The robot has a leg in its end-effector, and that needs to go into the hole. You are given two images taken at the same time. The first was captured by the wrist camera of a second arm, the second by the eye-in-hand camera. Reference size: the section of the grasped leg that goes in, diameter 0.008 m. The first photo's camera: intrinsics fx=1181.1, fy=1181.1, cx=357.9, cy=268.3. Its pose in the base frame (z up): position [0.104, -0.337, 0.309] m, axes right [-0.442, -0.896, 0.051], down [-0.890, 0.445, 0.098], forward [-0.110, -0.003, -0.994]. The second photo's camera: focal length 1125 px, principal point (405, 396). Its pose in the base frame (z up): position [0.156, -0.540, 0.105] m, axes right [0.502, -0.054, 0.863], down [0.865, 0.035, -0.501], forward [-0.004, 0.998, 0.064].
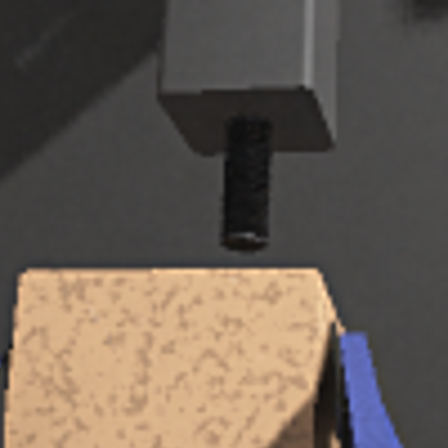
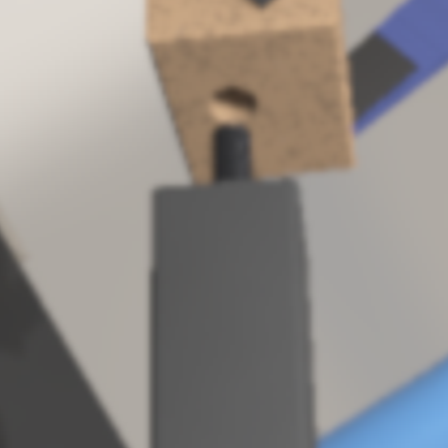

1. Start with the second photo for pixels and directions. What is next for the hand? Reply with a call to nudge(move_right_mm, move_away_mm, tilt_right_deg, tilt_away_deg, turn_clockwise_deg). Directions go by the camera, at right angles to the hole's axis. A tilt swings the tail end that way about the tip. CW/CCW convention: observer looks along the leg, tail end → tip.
nudge(0.6, 3.7, 0, 0, 0)
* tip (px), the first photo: (243, 245)
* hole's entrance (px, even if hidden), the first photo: (217, 310)
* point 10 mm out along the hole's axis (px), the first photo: (221, 251)
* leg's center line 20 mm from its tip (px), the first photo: (249, 133)
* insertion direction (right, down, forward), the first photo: [-0.02, 0.95, -0.30]
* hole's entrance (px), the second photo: (233, 104)
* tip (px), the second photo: (231, 134)
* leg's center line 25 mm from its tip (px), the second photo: (233, 241)
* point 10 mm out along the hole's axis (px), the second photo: (234, 143)
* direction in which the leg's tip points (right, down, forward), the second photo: [-0.09, -0.88, 0.47]
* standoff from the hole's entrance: 11 mm
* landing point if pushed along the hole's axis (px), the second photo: (230, 91)
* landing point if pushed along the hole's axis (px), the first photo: (240, 310)

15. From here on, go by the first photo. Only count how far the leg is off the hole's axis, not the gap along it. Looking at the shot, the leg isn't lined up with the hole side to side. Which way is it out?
Right

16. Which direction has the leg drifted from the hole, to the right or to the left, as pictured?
It has drifted to the right.
